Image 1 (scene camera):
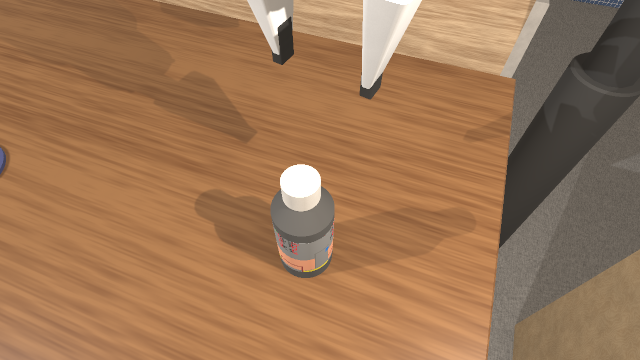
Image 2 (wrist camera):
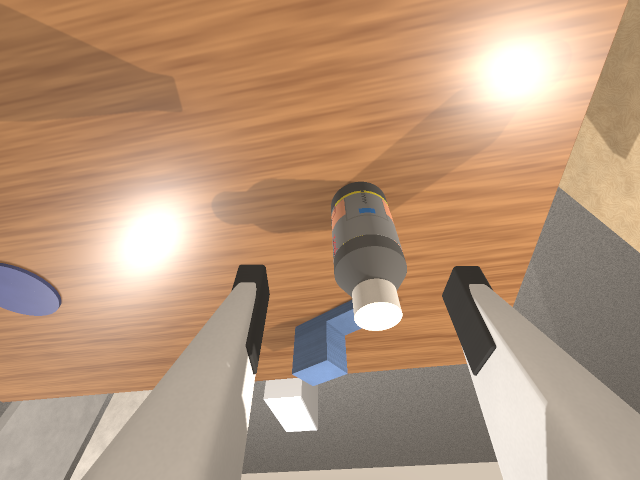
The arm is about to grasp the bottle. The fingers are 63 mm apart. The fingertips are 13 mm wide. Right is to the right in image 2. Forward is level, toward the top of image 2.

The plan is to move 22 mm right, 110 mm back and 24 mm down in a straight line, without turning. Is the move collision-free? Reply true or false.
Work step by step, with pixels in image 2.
Path of the gripper's tip: [357, 280] to [374, 369]
Height above the table: 152 mm to 129 mm
Nothing is in the way.
Answer: true
